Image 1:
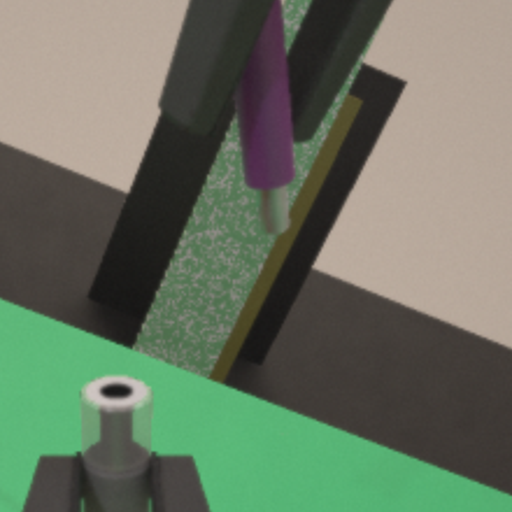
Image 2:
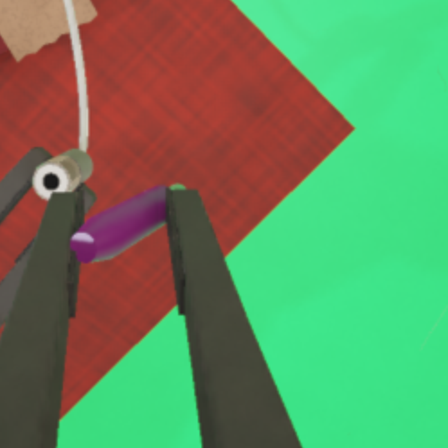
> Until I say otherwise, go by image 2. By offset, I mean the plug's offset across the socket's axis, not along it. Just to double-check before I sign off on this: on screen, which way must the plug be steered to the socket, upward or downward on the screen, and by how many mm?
Downward, 2.0 mm

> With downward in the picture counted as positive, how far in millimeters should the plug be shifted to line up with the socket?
+2.0 mm

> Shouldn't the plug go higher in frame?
No

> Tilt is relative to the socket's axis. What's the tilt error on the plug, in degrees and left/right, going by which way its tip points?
17° right

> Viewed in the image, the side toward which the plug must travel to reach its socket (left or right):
Left

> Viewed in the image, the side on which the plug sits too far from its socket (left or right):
Right

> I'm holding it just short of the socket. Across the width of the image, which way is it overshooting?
To the right.
